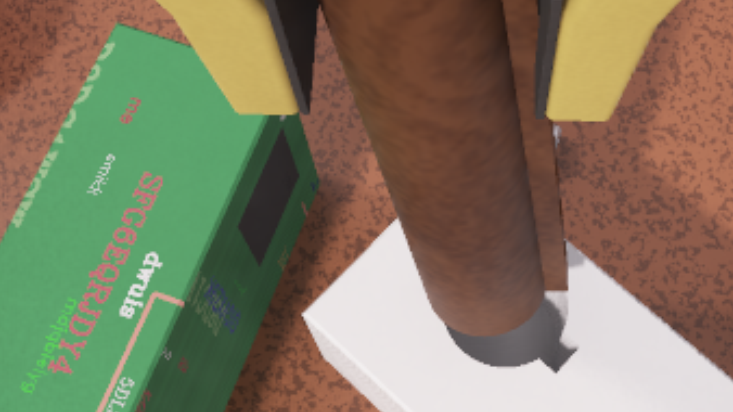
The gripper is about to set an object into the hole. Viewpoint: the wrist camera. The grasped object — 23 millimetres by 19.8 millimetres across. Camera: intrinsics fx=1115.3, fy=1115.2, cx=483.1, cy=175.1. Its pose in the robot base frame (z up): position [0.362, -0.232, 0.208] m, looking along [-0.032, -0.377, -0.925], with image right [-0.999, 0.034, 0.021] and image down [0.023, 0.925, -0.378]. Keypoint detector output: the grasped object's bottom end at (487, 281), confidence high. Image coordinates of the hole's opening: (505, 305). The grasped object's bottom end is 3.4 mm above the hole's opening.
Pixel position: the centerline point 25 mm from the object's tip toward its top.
(468, 206)
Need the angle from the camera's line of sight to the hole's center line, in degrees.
16
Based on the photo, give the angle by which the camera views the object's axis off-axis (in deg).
26
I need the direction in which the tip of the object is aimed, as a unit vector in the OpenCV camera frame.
[0.11, 0.51, 0.85]
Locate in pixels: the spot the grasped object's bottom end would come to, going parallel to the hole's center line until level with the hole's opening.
(486, 287)
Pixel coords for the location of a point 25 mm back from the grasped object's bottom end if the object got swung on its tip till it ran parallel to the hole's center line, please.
(491, 229)
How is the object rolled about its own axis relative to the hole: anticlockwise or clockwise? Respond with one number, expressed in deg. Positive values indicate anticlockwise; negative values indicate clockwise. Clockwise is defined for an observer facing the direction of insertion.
41
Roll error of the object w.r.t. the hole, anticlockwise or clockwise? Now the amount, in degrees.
41 deg anticlockwise
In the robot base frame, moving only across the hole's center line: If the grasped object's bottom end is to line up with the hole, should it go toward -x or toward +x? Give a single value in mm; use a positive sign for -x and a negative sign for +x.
2.9
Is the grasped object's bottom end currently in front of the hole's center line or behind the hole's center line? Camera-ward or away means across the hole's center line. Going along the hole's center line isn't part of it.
behind
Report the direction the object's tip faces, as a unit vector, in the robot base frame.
[-0.13, 0.15, -0.98]
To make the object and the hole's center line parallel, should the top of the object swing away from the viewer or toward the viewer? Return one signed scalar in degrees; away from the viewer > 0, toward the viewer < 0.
-8
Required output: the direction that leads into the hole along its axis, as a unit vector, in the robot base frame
[0.00, 0.00, -1.00]
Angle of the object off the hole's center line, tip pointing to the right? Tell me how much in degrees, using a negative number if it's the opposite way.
8
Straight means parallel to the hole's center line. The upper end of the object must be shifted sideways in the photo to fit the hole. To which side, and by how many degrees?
Right, 8°
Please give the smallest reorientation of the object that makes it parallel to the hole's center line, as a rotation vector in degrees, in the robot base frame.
[-9, -7, 0]
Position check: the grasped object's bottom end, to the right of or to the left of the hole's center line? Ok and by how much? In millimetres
3.3 mm left
